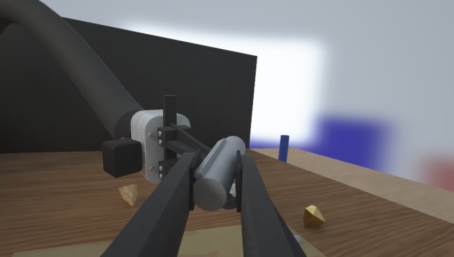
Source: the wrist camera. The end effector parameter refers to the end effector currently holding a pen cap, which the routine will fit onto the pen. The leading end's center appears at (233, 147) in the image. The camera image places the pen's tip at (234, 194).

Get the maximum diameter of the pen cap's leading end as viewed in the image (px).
24 px

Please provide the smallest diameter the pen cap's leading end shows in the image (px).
22 px

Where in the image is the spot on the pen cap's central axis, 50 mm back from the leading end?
(210, 192)

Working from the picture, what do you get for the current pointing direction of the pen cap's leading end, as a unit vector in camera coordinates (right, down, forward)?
[0.20, -0.26, 0.94]

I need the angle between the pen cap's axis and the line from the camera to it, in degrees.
22 deg

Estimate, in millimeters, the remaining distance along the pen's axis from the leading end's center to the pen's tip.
11.5 mm

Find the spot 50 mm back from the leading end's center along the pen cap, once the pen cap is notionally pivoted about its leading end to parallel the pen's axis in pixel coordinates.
(235, 184)

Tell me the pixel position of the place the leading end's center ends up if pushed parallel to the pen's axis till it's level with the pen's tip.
(233, 142)

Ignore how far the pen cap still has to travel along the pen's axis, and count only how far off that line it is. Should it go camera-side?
No.

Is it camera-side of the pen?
Yes.

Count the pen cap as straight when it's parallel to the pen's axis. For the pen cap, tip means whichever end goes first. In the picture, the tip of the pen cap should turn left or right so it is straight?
left

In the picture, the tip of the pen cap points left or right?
right

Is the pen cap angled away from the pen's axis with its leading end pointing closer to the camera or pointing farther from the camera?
Closer

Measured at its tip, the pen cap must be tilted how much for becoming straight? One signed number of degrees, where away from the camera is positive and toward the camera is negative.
+4°

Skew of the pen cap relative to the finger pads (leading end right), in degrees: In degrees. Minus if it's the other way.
11
